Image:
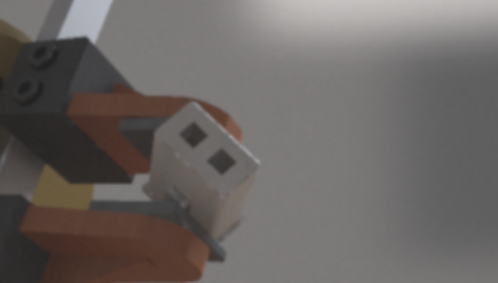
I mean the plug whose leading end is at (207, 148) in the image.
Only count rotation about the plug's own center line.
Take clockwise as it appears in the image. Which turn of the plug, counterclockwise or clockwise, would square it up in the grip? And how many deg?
Counterclockwise, 29°
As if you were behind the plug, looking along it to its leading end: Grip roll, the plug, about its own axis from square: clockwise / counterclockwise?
Counterclockwise
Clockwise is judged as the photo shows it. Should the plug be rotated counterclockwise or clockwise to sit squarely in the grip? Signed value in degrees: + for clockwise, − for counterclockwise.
-29
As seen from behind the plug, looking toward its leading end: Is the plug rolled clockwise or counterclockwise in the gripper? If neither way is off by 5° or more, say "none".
Counterclockwise
